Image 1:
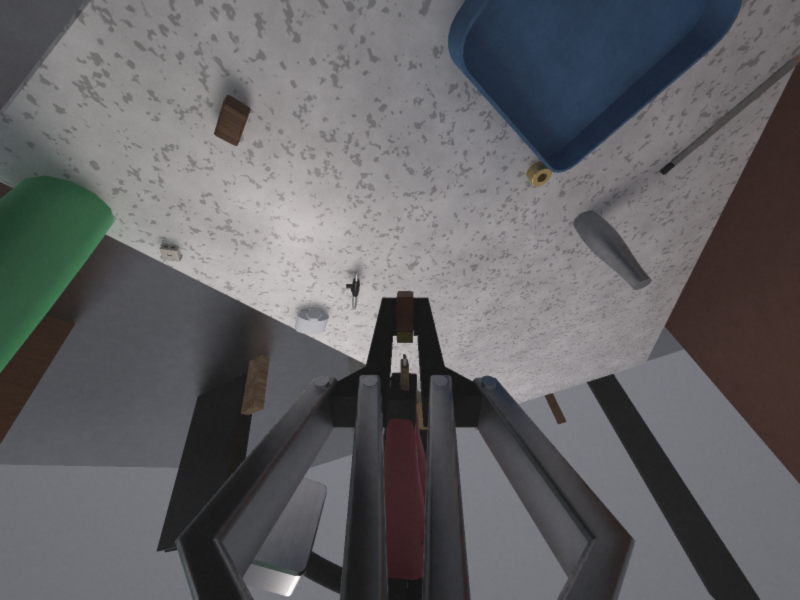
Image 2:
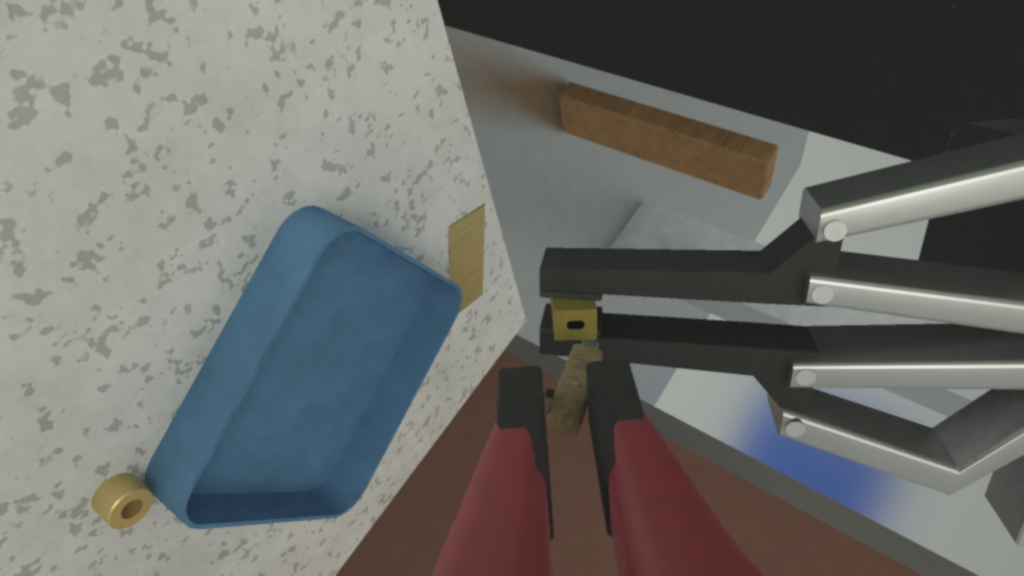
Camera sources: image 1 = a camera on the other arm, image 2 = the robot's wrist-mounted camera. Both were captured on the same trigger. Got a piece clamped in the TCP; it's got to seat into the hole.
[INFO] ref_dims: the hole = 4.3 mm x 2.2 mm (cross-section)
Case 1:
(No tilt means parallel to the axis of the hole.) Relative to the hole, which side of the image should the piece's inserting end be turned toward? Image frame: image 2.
Left

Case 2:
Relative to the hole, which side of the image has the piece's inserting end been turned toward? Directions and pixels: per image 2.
Right

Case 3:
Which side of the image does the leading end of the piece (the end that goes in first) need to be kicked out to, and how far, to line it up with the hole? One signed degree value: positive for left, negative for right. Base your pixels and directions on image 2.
15°

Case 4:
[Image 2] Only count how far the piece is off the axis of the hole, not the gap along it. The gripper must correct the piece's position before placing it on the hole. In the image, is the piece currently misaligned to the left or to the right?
To the right

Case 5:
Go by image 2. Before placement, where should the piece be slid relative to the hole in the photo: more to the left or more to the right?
It should be slid more to the left.

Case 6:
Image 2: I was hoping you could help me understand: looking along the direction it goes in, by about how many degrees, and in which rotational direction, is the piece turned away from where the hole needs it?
9° clockwise

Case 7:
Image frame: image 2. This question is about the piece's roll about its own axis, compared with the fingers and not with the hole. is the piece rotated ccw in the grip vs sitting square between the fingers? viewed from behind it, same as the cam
no

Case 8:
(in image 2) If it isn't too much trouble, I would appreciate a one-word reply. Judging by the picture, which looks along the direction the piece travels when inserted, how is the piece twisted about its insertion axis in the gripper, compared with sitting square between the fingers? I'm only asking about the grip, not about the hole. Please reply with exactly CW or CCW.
CW

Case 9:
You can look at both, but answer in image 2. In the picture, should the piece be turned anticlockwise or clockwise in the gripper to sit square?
anticlockwise
